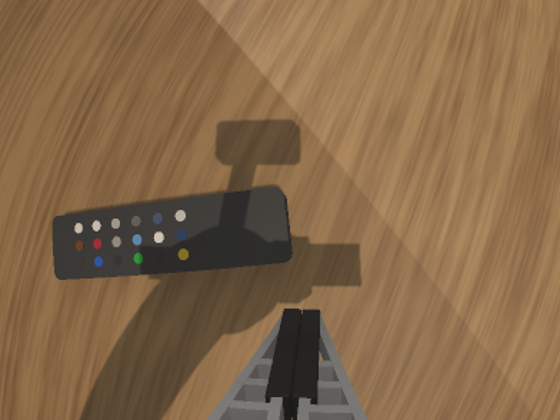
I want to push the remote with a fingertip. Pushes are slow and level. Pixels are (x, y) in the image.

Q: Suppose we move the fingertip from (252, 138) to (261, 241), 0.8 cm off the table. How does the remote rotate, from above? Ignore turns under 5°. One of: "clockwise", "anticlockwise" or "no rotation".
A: clockwise

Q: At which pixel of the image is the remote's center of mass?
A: (159, 238)

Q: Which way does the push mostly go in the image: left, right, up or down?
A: down
